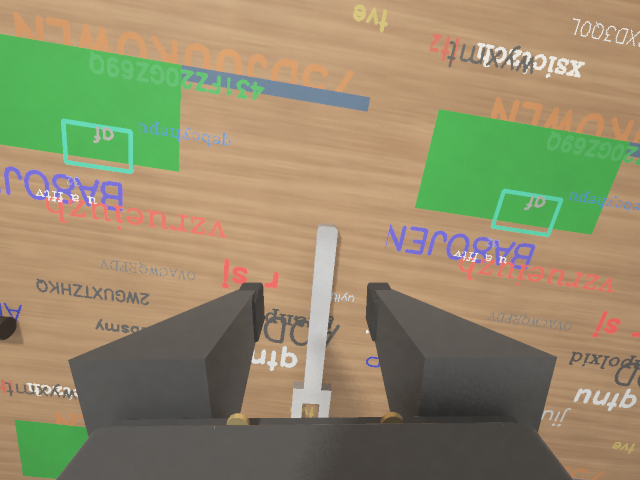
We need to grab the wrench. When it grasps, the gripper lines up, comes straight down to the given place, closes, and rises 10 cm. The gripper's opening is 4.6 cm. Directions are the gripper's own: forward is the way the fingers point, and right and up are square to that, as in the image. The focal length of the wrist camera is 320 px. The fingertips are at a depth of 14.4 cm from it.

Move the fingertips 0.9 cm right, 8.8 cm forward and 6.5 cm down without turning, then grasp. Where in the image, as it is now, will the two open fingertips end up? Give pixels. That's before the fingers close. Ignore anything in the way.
(297, 324) and (357, 323)

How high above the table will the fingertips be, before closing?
0.5 cm

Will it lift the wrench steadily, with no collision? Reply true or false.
true
